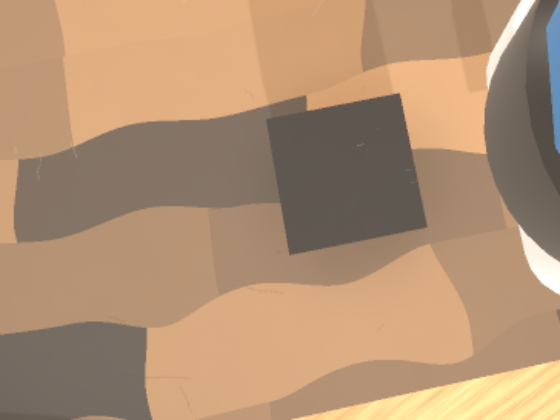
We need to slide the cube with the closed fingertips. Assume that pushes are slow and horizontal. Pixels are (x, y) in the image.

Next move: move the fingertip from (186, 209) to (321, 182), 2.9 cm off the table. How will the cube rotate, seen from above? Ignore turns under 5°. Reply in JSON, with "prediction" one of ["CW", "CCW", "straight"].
{"prediction": "straight"}
